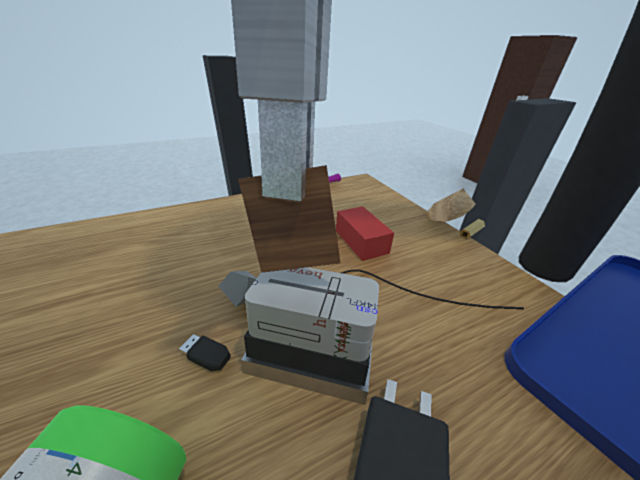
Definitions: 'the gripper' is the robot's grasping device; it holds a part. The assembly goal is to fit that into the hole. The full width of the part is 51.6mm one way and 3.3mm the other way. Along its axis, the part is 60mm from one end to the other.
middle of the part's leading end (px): (300, 267)
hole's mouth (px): (305, 287)
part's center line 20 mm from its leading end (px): (294, 238)
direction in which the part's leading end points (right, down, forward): [0.15, 0.93, 0.32]
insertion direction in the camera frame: [-0.05, 0.87, 0.49]
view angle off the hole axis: 51°
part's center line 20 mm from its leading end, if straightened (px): (301, 240)
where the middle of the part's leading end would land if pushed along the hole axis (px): (300, 286)

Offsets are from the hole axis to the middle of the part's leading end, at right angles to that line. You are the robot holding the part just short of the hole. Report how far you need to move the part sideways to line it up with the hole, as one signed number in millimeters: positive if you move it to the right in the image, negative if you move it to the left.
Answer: +3.5 mm

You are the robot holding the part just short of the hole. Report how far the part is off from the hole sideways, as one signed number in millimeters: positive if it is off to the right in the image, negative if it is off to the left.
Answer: -3.5 mm

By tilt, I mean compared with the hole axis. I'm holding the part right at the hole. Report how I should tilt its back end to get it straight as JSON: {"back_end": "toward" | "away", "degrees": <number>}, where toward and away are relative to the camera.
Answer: {"back_end": "toward", "degrees": 11}

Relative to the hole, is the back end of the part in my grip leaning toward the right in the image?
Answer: No

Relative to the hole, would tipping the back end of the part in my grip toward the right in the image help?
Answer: Yes

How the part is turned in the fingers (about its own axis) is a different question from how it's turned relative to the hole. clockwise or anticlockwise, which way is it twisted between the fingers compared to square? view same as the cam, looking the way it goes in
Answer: anticlockwise

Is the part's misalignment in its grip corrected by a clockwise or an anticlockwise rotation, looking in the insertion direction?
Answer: Clockwise

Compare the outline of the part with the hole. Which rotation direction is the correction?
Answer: Clockwise

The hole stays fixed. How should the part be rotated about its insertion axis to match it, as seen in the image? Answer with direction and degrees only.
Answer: clockwise 10 degrees
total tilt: 16°
